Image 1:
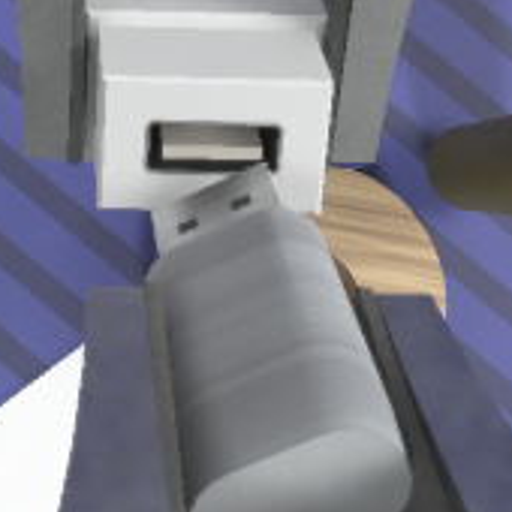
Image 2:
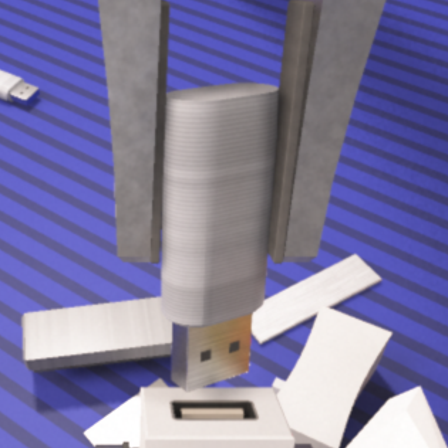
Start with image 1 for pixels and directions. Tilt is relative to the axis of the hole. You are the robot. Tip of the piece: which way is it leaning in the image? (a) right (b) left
b
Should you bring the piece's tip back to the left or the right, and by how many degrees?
The right, 2°
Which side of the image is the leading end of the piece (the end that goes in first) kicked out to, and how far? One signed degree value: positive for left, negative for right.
2°
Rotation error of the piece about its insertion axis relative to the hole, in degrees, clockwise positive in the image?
-28
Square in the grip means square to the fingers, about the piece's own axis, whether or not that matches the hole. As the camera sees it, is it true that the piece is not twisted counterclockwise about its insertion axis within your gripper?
No
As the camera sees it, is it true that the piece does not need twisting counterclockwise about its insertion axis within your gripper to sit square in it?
Yes
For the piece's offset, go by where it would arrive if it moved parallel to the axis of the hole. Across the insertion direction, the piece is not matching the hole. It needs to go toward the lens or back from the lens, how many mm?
Toward the lens, 4 mm.
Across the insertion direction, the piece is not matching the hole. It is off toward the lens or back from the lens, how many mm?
Back from the lens, 4 mm.
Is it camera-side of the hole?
No.
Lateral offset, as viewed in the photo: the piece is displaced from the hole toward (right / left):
Left
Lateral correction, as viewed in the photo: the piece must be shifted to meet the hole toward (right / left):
Right
